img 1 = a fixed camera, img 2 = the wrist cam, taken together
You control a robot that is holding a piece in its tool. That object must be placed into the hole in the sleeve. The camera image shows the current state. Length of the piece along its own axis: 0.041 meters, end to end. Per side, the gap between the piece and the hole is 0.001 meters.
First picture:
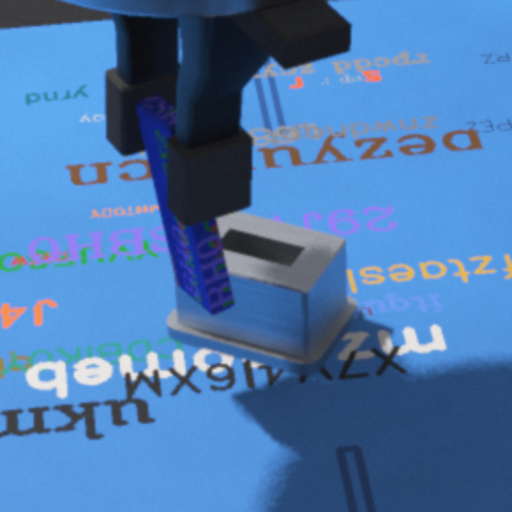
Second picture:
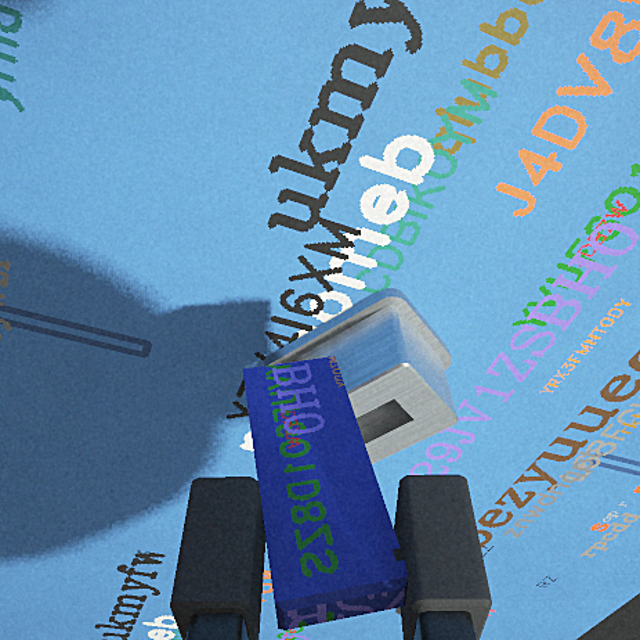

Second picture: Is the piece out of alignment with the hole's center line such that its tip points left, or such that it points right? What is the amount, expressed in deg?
left, 8°

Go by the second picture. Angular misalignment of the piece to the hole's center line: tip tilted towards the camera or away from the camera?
away

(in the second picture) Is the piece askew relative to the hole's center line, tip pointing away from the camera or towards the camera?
away

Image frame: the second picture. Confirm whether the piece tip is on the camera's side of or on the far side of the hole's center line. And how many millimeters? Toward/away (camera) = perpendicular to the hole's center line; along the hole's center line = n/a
camera's side, 19.5 mm

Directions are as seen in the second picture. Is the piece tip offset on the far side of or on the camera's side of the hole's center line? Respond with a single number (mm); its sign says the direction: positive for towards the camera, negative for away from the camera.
19.5

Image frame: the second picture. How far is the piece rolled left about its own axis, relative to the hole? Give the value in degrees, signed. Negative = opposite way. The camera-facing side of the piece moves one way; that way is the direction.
-35

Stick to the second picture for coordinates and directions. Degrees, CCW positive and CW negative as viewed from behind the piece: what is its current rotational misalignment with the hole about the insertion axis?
-35°

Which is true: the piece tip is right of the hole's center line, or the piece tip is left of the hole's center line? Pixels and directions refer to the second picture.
left

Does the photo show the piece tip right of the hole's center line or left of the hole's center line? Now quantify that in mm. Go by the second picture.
left, 12.1 mm
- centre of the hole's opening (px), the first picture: x=259, y=247
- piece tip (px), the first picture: x=206, y=297
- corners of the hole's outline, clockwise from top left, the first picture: x=229, y=228, x=305, y=247, x=290, y=266, x=213, y=247
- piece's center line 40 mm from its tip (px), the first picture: x=164, y=113
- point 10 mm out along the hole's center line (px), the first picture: x=257, y=205
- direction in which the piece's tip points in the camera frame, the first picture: [0.19, 0.89, 0.41]
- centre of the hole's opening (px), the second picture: x=365, y=429
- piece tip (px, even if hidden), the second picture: x=289, y=371
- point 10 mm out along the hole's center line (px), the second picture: x=371, y=474
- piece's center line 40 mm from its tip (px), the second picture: x=343, y=602
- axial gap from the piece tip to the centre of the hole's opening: 3.4 mm
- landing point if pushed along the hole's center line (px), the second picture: x=289, y=357
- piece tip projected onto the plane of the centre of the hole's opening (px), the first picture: x=207, y=312
